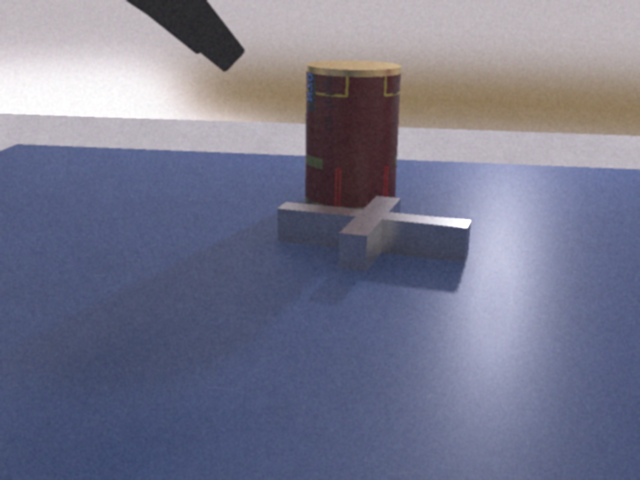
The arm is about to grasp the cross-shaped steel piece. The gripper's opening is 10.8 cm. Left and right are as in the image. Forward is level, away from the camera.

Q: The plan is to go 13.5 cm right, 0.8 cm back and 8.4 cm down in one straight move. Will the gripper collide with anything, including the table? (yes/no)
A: no
